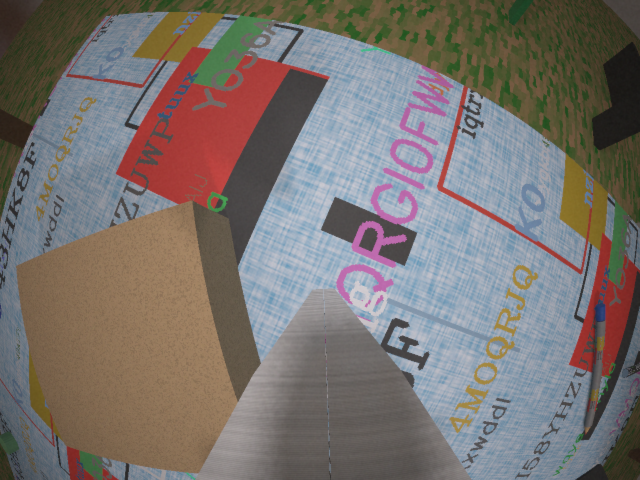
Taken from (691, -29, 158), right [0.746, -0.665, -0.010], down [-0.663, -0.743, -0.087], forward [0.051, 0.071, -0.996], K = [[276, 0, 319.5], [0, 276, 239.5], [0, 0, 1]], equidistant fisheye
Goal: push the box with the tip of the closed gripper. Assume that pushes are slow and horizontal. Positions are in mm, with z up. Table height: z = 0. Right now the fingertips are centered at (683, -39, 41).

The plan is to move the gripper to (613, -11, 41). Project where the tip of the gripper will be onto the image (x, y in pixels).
(175, 339)

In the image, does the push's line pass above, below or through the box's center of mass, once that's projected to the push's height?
Through it

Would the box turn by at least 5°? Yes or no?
No
